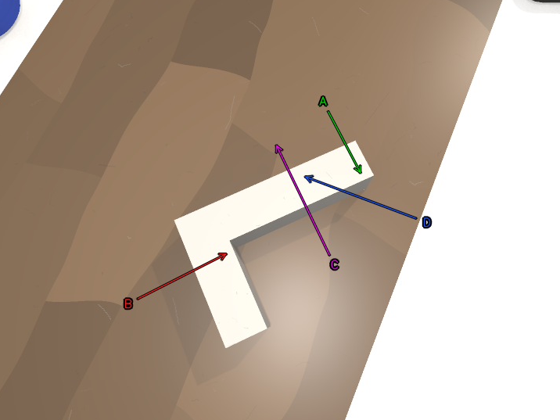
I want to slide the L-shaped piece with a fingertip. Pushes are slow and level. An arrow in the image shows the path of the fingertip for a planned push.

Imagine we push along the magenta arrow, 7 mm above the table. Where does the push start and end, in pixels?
From (329, 255) to (276, 145)

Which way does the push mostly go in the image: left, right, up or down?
up

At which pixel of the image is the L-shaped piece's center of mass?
(262, 230)

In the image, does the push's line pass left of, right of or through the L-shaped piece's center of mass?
Right of it

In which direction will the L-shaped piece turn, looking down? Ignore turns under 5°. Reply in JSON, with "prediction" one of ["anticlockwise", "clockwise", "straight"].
{"prediction": "anticlockwise"}
